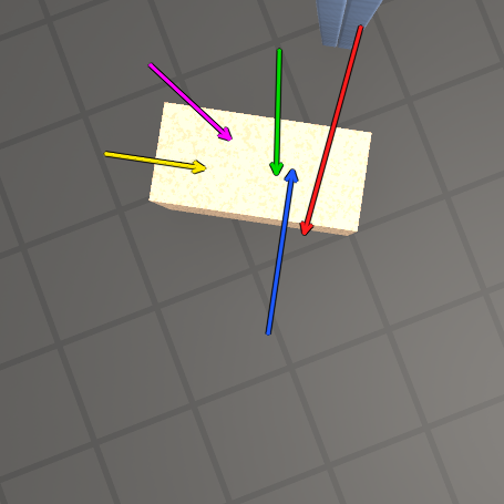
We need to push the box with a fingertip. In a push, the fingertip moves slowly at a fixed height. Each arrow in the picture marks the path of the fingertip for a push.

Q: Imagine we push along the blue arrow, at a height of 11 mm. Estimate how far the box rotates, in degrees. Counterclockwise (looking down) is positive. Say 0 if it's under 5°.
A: 23
